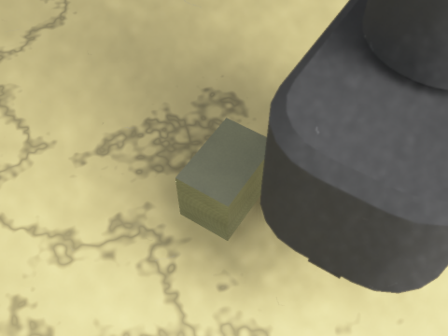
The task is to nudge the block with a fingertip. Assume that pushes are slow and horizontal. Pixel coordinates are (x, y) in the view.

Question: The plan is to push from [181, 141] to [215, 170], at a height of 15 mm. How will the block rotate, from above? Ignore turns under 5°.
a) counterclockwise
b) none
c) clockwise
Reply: b
